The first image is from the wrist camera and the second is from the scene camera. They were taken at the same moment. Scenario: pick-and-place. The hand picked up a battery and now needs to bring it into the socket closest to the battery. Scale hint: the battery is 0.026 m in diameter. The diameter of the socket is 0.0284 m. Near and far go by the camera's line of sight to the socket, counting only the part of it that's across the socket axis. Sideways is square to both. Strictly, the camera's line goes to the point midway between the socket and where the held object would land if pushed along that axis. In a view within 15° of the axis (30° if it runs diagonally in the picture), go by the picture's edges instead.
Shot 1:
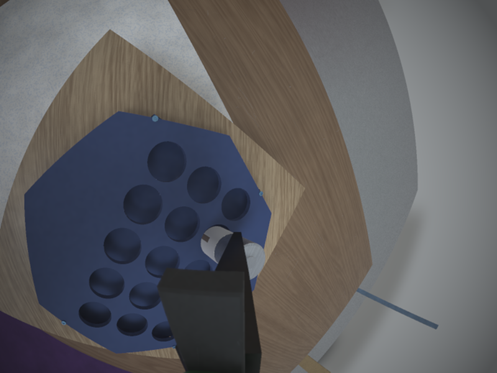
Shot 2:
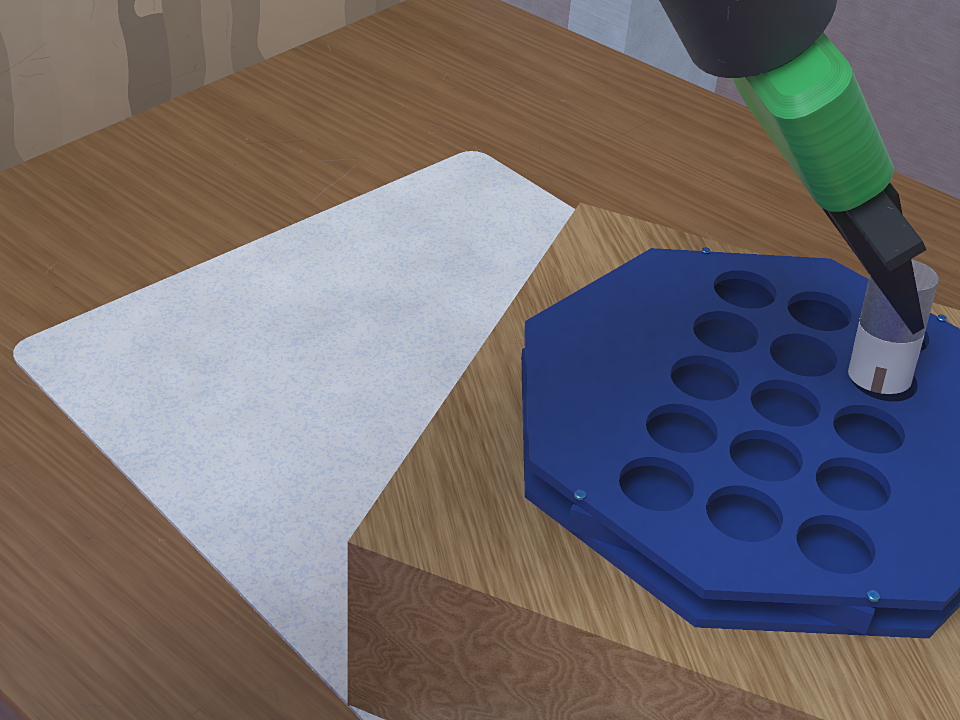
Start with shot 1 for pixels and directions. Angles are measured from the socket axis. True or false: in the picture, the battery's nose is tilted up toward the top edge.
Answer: False
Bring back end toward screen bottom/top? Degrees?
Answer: Toward screen bottom, 4°
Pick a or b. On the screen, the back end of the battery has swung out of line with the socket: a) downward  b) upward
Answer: b
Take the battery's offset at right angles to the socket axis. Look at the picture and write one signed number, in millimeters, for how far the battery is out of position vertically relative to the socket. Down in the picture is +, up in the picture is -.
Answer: +1 mm
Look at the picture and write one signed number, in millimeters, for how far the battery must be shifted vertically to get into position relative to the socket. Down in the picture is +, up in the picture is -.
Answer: -1 mm
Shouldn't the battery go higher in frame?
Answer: Yes
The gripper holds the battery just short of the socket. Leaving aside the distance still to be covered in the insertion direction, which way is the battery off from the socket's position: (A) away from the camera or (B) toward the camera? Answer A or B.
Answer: B
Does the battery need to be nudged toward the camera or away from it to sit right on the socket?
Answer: Away from it
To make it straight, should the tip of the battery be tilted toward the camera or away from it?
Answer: The tip should be tilted 5° toward the camera.
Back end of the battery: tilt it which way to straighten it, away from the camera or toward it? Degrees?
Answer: Away from the camera, 5°
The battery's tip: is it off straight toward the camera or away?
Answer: Away, by 5°.
